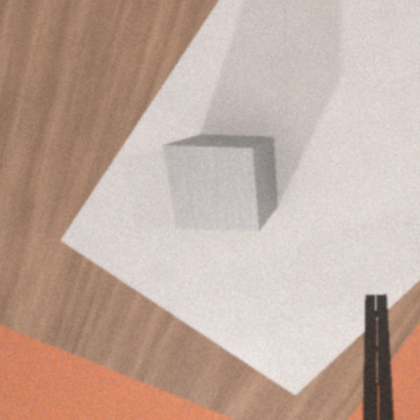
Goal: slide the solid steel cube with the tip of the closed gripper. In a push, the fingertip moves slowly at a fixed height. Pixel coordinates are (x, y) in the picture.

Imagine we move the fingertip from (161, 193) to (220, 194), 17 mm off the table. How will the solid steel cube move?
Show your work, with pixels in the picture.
In the picture, it goes mostly right.
The center of mass is at (227, 180). Projected to the push's height, it's at (232, 177).
The push's line passes below the center of mass.
Pushing right, below the center of mass, turns it counterclockwise.
Answer: It slides, and turns counterclockwise by about 15° (seen from above).
